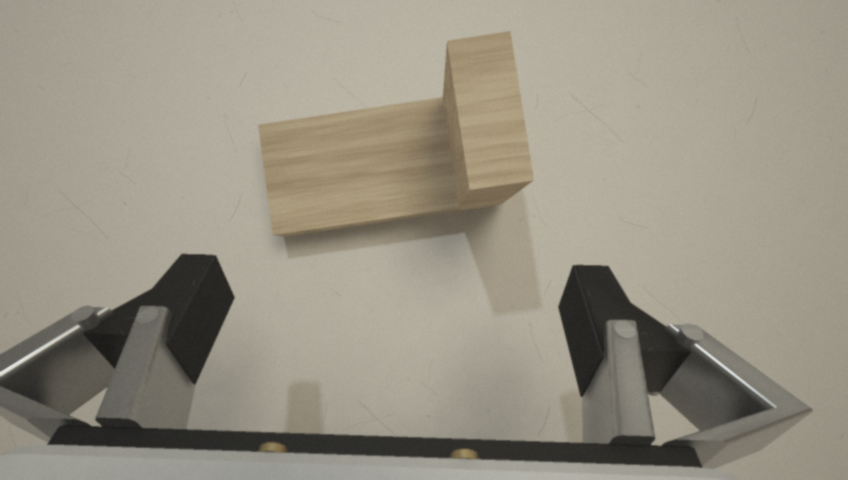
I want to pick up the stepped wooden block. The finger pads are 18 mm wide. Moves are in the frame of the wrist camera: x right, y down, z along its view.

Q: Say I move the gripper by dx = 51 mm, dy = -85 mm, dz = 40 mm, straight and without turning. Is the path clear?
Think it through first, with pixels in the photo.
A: Path of the gripper's tip: (394, 281) to (535, 47)
Height above the table: 60 mm to 23 mm
After 84 mm, the body of the gripper hits the stepped wooden block at (469, 189).
Answer: No.
